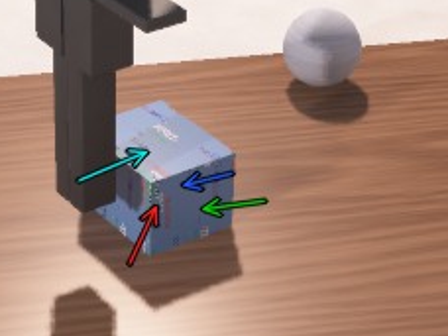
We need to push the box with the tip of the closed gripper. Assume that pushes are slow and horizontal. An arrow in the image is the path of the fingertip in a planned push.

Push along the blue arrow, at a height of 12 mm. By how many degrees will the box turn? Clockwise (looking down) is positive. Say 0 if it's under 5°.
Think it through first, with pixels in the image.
The push goes from (232, 173) to (184, 185).
In the image, it goes mostly left.
The center of mass is at (156, 175). Projected to the push's height, it's at (155, 191).
The push's line passes through the center of mass.
Pushing left, through the center of mass, slides it with almost no turn.
Answer: 0
